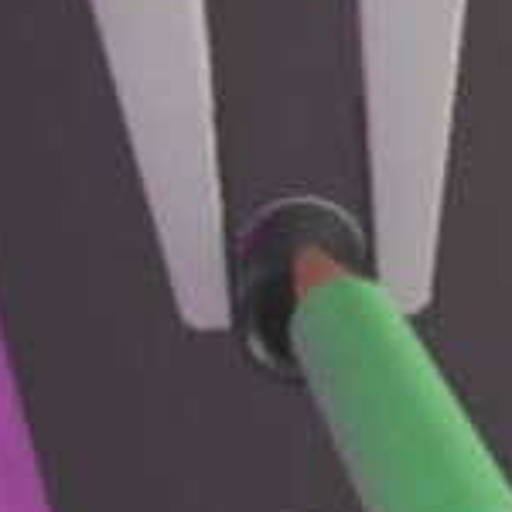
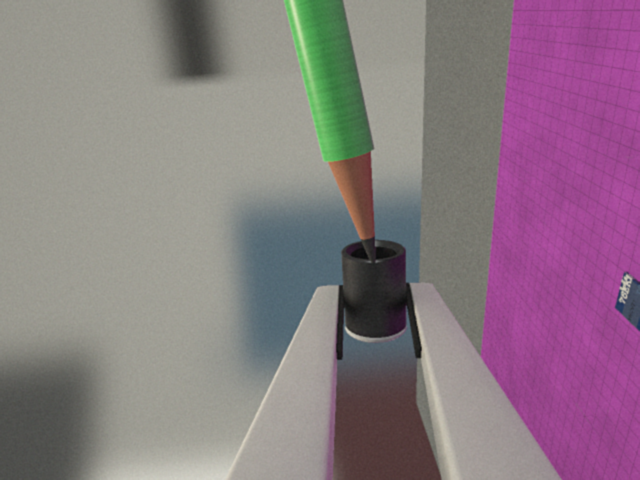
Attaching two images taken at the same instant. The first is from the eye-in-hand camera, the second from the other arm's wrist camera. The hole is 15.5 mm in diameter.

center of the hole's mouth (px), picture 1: (303,326)
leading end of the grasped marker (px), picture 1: (299,242)
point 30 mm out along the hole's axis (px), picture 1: (305,415)
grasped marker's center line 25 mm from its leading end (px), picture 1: (331,303)
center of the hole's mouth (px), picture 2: (373,249)
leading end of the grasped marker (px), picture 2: (373,262)
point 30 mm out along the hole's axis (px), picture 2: (370,161)
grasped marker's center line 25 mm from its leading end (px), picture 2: (355,184)
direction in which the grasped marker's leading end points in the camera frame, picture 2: [0.24, 0.92, 0.30]
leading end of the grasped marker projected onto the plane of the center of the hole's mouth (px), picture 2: (373,265)
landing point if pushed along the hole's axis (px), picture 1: (299,239)
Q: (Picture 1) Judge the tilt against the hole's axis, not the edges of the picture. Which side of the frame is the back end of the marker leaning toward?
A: Right
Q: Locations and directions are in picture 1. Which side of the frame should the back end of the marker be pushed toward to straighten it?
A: Left
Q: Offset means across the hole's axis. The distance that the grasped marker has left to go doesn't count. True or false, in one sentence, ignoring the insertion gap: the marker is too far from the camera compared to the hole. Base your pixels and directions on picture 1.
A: False, it is not too far from the camera.
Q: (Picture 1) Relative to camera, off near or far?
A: Near
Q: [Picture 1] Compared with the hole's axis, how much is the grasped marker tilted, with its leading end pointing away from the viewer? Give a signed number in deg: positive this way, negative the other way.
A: 1
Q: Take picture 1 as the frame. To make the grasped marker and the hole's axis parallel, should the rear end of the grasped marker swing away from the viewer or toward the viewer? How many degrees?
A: 1° away
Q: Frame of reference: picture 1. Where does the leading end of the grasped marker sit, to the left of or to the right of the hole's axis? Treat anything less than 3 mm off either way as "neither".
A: neither
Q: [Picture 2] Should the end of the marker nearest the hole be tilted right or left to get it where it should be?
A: left
